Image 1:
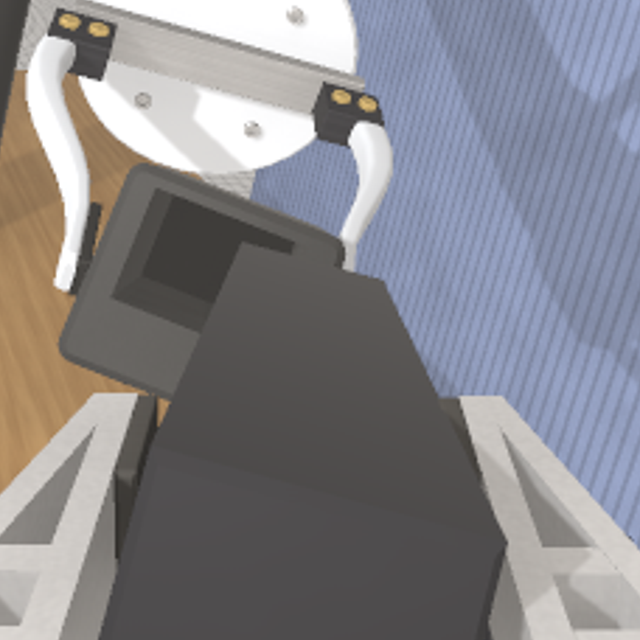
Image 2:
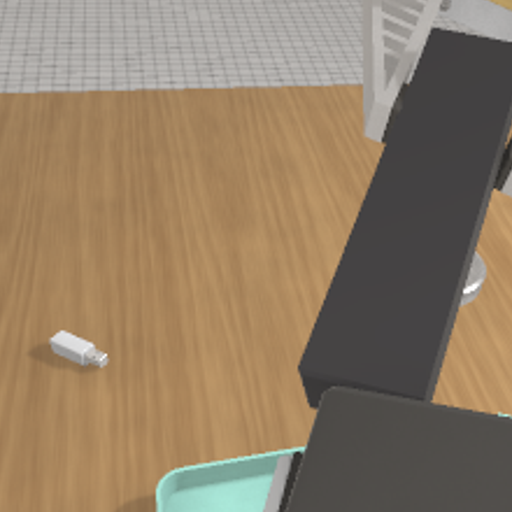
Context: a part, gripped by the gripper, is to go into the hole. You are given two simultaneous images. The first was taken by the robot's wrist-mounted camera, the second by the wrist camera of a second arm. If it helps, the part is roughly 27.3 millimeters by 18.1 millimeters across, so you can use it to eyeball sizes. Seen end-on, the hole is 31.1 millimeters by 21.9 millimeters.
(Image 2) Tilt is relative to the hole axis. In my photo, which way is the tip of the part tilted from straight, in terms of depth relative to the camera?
Toward the camera
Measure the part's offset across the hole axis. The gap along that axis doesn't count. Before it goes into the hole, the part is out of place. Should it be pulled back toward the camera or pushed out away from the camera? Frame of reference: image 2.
Pulled back
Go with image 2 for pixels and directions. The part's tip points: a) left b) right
a
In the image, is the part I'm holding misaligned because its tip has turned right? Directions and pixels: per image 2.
No
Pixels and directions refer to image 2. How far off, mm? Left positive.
17.6 mm
